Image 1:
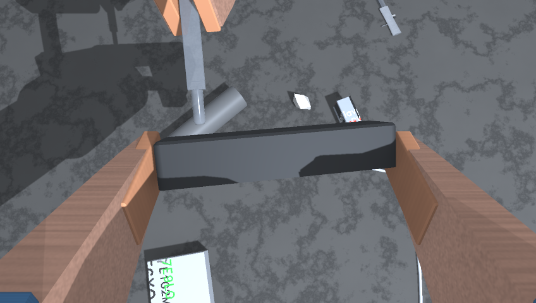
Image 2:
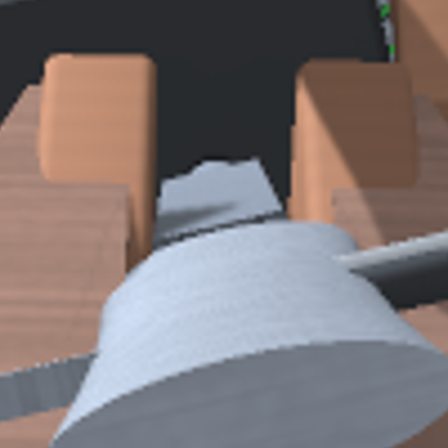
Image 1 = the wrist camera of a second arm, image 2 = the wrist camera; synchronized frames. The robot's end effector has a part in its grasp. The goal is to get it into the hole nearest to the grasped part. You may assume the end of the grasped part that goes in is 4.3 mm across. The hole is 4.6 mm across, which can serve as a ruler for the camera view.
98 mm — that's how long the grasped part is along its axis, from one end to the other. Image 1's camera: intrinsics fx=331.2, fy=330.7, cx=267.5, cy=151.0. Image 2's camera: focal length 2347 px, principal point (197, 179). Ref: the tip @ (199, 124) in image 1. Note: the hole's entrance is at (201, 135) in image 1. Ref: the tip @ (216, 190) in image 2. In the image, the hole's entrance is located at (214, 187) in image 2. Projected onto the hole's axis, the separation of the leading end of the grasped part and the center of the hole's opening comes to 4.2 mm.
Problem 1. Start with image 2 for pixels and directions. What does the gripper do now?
It's lined up and straight, so guide it straight in.

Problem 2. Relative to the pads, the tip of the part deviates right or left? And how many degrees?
Right, 1°
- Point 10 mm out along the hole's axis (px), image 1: (198, 108)
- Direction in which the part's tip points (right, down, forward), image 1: [0.06, 0.99, 0.13]
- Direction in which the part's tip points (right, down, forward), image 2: [0.00, -0.06, 1.00]
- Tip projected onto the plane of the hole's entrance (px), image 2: (214, 186)
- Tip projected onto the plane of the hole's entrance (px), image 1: (200, 135)

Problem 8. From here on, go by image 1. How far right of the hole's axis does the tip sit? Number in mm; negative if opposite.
0.0

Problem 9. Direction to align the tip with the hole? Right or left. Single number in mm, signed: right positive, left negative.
0.0
